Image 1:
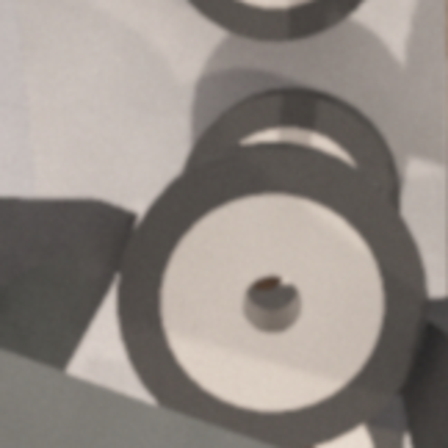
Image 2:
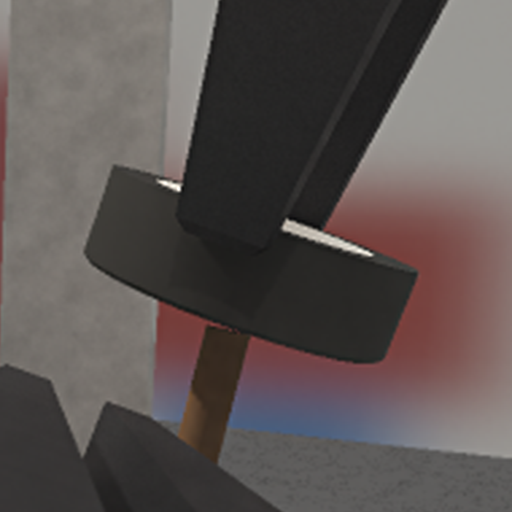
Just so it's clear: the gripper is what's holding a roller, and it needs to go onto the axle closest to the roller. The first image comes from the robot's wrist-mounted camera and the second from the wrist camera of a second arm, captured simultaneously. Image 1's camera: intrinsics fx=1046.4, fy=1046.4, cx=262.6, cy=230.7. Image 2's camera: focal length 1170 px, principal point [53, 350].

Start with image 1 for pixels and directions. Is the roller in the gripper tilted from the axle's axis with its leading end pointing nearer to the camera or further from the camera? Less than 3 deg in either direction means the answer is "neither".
Further
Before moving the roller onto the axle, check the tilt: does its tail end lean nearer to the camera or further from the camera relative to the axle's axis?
Nearer
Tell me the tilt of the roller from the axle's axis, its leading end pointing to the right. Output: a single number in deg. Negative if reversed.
-4
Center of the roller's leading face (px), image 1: [272, 283]
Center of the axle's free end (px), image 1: [263, 271]
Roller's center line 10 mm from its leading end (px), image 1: [272, 297]
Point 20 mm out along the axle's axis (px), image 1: [248, 308]
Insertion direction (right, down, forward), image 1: [0.11, -0.26, 0.96]
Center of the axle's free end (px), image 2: [228, 330]
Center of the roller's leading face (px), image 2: [230, 305]
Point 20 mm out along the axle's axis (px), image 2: [260, 206]
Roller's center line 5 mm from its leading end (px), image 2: [242, 275]
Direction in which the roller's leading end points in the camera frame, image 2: [-0.32, 0.93, 0.21]
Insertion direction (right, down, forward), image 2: [-0.23, 0.97, 0.11]
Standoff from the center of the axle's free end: 4.0 mm
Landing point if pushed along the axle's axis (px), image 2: [224, 330]
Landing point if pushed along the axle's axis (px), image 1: [274, 276]
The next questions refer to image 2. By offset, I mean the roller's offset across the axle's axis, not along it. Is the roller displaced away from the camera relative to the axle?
No
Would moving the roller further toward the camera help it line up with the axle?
No
